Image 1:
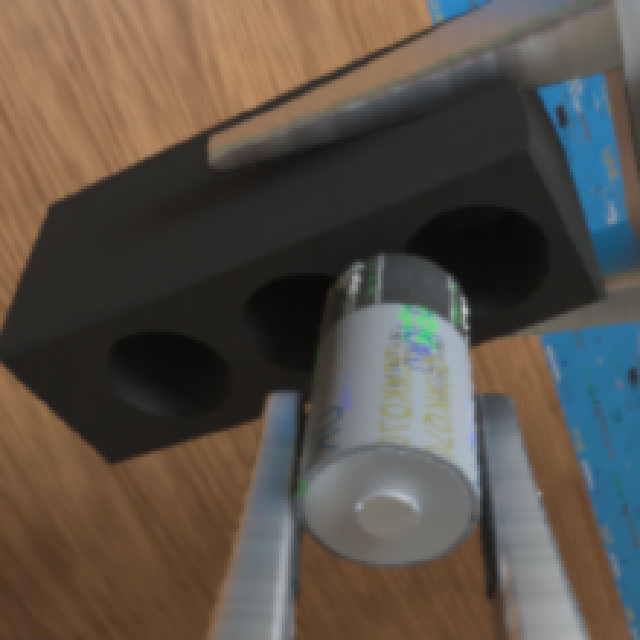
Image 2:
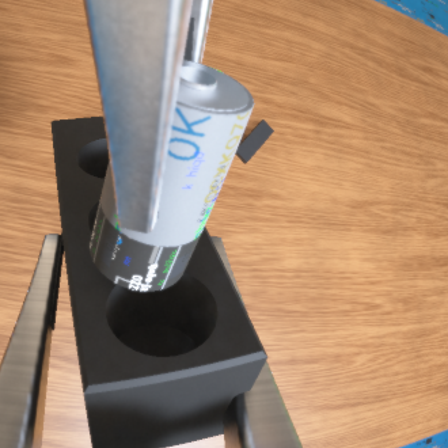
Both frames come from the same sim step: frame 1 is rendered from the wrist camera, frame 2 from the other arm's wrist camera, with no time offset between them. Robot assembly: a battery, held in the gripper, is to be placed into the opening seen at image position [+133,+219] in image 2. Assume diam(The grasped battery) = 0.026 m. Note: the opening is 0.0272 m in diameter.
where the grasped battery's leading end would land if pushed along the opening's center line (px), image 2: (137, 260)
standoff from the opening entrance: 2.5 mm
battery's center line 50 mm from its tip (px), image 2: (194, 81)
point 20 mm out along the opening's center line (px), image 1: (307, 407)
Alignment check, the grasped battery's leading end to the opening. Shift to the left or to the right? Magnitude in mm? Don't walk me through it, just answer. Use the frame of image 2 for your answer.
left, 1.6 mm
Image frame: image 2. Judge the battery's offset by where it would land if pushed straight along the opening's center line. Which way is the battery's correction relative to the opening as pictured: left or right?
Left
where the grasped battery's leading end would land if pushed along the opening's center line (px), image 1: (395, 304)
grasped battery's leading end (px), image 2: (138, 253)
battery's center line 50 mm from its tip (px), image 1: (387, 511)
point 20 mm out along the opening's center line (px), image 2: (135, 163)
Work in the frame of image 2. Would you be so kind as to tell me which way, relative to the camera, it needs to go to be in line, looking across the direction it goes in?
Away from the camera
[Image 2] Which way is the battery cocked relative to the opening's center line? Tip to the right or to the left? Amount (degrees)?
left, 12°
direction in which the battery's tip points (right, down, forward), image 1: [0.04, -0.43, 0.90]
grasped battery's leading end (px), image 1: (395, 313)
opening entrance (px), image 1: (311, 325)
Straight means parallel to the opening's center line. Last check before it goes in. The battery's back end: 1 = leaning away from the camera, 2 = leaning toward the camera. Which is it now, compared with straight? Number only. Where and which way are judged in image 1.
2
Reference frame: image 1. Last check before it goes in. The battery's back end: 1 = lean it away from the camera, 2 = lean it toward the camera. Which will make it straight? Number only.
1
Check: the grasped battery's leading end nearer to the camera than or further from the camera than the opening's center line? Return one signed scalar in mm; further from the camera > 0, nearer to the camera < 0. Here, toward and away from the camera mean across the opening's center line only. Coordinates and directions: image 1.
-5.8
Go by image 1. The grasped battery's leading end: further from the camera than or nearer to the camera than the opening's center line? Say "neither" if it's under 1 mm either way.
nearer
